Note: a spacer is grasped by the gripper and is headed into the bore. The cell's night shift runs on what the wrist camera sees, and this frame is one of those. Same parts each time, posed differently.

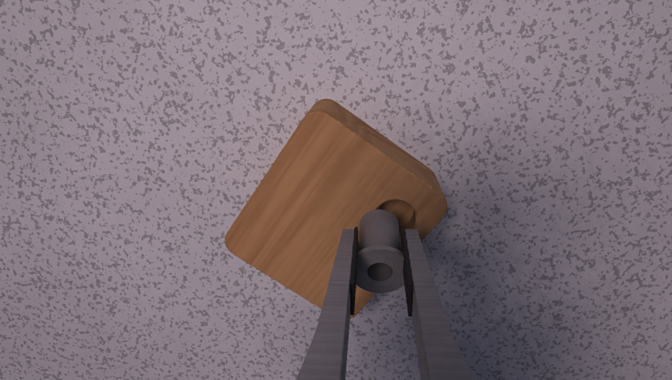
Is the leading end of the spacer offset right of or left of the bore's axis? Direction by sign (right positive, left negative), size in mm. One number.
-6.3
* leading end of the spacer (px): [378, 225]

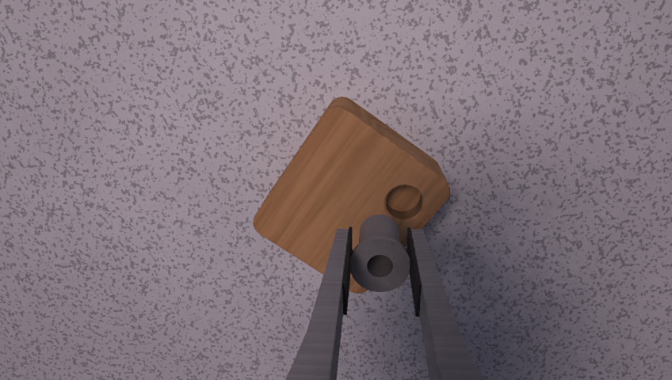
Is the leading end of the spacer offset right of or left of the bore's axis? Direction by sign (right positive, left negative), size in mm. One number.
-11.6
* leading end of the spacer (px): [378, 232]

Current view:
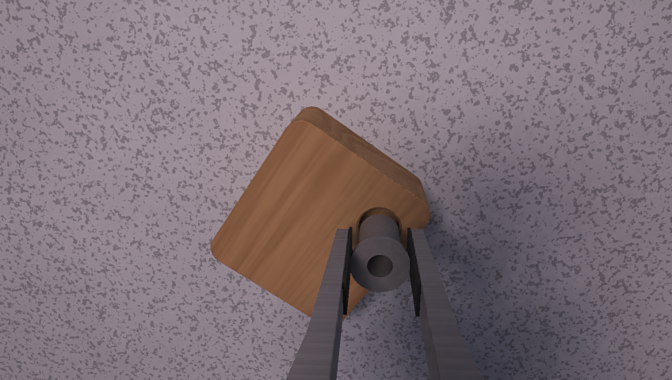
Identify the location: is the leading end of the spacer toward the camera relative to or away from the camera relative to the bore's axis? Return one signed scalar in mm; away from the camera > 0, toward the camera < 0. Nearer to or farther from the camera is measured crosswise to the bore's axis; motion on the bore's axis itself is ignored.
0.0
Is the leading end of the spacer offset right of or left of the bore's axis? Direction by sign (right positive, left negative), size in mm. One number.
0.0
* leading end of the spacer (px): [378, 232]

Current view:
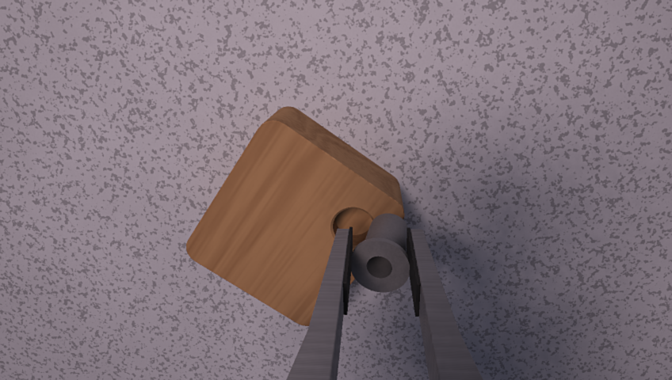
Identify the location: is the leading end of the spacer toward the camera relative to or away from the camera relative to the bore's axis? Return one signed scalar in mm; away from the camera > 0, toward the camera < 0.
-0.5
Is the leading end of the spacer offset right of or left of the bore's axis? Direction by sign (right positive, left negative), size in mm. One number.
14.1
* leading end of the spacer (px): [389, 230]
